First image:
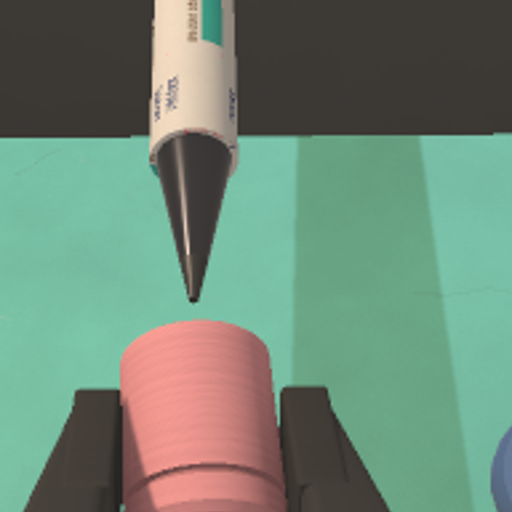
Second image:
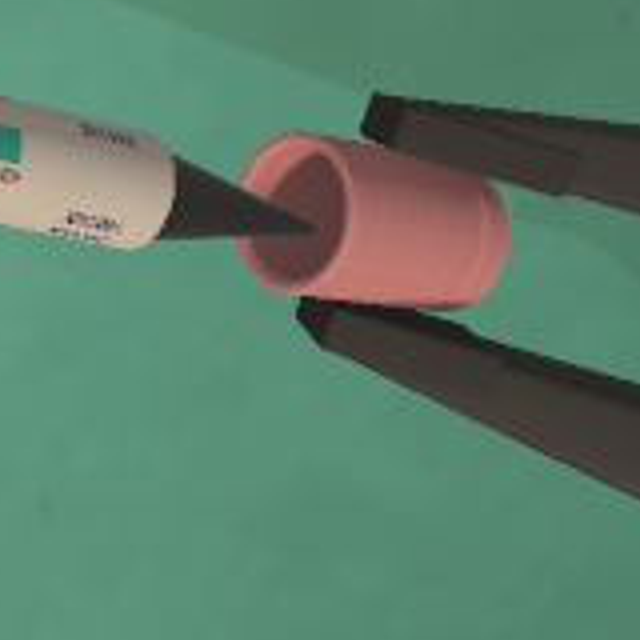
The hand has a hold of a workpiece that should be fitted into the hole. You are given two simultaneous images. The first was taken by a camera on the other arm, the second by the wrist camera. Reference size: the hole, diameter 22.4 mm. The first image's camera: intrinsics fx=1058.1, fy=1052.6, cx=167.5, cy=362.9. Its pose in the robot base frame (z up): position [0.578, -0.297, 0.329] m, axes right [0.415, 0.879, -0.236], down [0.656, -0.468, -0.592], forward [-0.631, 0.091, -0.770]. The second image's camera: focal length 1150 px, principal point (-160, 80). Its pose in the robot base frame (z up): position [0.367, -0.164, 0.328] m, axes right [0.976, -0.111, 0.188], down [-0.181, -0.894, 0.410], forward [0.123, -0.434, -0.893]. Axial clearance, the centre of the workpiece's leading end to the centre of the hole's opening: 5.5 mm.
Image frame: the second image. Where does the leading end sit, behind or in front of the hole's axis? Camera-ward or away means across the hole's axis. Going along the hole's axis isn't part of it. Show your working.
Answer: The second image: leading end at (311, 230), hole at (289, 210)
The first image: leading end at (193, 300), hole at (194, 362)
Let g be the gap along the axis, d the offset away from the second image's camera, and s the offset downward in the second image
s ≈ 2.5 mm
In the second image it looks -3.5 mm out along the axis: 0.73 g + 0.68 d - 0.01 s = -3.5
In the first image it looks 10.9 mm out along the axis: 0.84 g - 0.53 d + 0.15 s = 10.9
Solving: g = 5.5 mm, d = -11.1 mm
Answer: in front

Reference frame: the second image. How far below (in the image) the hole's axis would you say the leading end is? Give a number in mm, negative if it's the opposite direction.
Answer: 2.5

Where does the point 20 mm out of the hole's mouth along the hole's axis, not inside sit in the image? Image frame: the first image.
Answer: (189, 275)

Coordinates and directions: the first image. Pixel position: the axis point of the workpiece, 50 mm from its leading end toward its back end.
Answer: (194, 101)

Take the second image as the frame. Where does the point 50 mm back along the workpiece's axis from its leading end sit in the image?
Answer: (40, 169)

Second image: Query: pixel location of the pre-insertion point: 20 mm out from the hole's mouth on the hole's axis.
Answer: (191, 195)

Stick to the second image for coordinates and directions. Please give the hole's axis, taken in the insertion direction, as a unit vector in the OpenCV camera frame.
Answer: [0.92, 0.16, 0.36]

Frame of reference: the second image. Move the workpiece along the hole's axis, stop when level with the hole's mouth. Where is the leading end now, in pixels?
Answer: (338, 234)

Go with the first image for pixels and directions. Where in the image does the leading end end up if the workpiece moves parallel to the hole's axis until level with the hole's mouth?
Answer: (195, 325)
